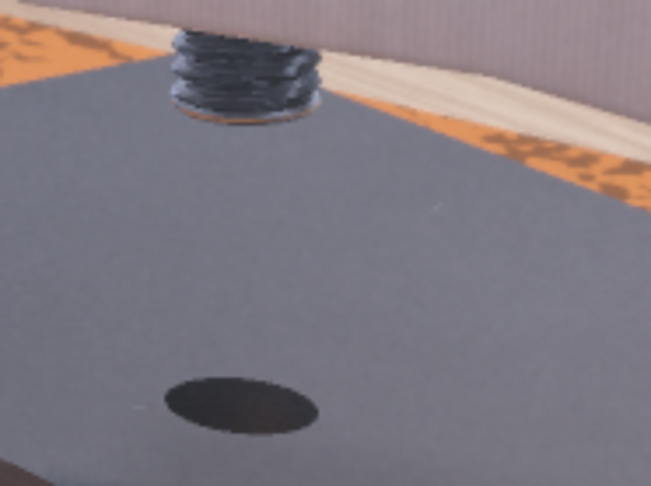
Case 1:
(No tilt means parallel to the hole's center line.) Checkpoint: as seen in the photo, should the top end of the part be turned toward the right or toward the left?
right

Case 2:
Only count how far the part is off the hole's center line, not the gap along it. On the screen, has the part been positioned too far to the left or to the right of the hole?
It has been positioned too far to the left.

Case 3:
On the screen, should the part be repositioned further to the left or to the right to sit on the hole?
It should be repositioned further to the right.

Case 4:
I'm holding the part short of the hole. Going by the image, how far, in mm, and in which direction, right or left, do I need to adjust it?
1 mm, right
